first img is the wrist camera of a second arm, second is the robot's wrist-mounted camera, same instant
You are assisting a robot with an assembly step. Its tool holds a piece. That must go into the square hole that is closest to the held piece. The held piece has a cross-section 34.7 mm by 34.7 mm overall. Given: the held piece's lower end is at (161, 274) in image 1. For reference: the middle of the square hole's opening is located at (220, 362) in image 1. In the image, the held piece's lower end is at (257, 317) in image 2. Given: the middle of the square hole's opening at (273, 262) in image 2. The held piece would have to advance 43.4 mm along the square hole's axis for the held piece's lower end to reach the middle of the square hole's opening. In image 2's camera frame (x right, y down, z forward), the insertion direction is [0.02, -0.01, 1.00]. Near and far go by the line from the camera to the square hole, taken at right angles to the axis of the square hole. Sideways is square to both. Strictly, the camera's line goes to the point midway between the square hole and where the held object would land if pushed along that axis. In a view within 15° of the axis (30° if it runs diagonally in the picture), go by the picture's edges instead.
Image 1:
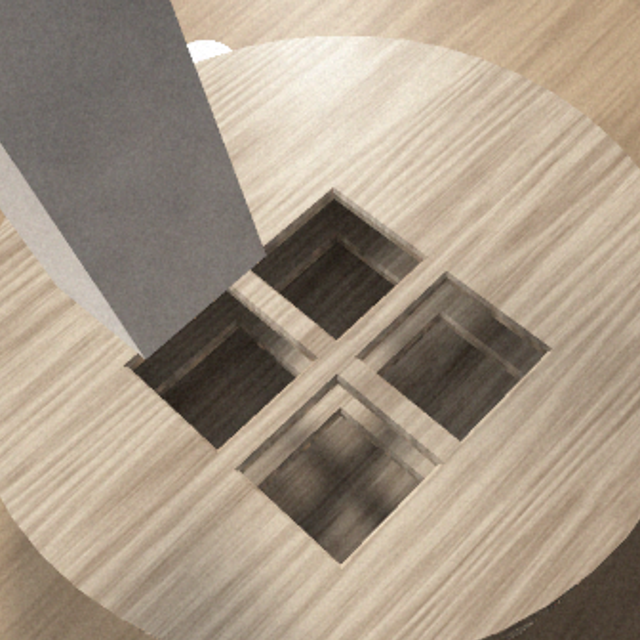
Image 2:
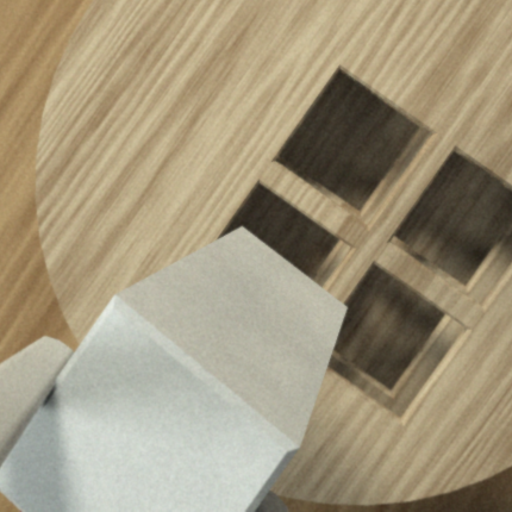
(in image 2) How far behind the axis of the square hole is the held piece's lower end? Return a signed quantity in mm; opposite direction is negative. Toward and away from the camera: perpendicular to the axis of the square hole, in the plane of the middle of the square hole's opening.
3
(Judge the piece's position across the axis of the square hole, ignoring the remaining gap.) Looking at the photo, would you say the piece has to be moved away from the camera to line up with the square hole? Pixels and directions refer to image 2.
No
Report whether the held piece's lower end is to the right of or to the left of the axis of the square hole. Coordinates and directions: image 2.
Left
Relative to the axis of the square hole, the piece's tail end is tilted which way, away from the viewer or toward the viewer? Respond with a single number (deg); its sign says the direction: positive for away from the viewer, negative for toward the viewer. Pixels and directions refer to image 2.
-6
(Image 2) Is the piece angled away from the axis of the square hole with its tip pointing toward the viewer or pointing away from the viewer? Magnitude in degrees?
6° away
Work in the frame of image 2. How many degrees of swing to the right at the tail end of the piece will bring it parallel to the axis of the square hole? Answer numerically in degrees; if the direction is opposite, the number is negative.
10
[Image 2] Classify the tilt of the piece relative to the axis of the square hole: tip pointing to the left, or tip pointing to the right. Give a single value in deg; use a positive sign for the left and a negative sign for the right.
-10
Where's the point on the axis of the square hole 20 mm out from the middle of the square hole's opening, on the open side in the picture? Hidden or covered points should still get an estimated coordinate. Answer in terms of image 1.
(205, 322)
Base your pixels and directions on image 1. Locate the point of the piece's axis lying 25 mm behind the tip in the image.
(111, 184)
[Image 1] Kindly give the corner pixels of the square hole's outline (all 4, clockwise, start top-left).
(127, 365), (224, 283), (314, 358), (216, 448)
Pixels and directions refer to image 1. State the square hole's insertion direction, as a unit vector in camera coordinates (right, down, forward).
[0.04, 0.38, 0.93]
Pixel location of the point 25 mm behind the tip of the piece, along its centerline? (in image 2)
(238, 341)
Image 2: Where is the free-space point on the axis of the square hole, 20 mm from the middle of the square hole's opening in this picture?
(273, 280)
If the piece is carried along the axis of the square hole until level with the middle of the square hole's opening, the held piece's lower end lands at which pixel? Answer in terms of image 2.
(259, 272)
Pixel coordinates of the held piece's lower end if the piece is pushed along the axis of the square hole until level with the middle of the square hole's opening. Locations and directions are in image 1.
(202, 370)
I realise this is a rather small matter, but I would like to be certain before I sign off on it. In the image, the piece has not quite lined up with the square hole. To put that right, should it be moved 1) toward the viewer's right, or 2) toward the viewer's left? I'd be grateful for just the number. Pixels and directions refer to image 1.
1
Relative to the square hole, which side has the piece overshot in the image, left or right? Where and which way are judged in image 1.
Left
